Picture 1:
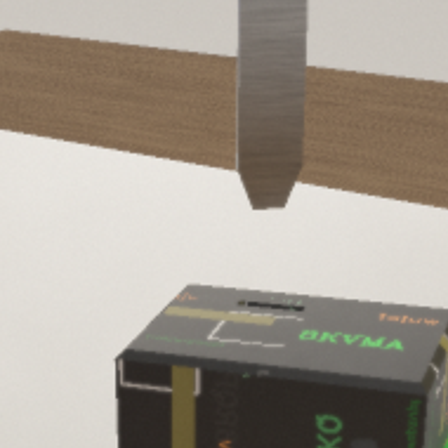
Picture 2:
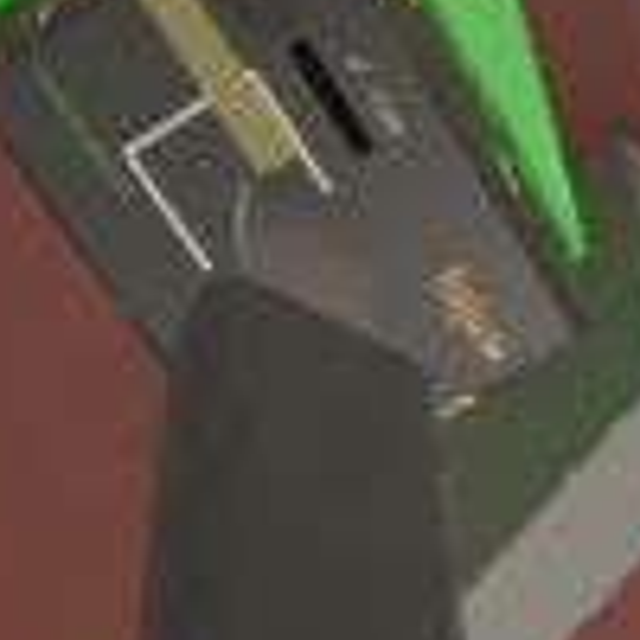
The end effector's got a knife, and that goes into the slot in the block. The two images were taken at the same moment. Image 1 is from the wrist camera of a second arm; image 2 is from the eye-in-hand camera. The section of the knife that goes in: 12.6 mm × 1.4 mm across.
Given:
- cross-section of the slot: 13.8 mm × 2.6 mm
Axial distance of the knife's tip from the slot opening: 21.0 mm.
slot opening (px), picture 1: x=270, y=305
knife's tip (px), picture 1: x=268, y=208
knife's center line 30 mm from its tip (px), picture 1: x=272, y=48
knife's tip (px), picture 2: x=304, y=186
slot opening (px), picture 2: x=331, y=98
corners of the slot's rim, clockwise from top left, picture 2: x=283, y=47, x=305, y=33, x=378, y=147, x=356, y=161
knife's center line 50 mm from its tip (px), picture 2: x=304, y=413
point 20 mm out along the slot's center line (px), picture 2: x=333, y=165
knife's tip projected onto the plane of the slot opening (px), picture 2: x=304, y=115
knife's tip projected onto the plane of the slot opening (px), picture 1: x=266, y=311

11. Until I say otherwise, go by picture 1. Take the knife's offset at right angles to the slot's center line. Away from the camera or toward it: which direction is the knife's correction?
Away from the camera.

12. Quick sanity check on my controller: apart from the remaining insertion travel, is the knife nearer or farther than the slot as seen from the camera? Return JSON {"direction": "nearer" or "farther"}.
{"direction": "nearer"}

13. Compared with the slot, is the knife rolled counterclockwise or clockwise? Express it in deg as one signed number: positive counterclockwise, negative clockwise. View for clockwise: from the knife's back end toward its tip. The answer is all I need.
28

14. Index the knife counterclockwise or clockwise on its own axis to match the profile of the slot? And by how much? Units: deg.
clockwise, 28 degrees
